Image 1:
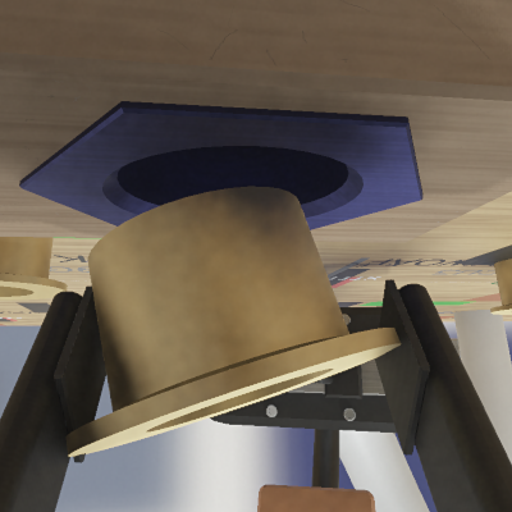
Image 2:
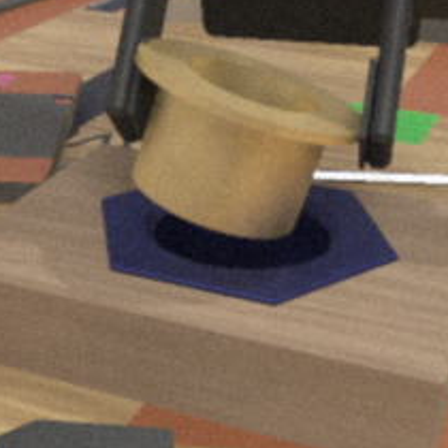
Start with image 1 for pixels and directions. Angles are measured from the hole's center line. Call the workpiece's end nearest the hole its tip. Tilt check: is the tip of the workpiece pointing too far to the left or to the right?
left

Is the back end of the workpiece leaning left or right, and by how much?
Right, 15°

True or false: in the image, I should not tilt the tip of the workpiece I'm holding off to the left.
True

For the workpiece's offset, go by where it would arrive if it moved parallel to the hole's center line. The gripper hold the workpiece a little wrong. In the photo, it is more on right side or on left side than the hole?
Left side

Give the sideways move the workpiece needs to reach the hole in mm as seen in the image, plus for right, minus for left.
+5.5 mm

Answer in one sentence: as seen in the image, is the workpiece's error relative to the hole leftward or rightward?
Its error is leftward.

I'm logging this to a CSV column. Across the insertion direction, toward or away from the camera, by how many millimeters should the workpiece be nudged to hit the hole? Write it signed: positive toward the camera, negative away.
2.6

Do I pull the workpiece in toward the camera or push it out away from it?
Pull it in toward the camera, 2.6 mm.

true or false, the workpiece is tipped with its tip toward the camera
false

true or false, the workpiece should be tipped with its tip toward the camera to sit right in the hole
true
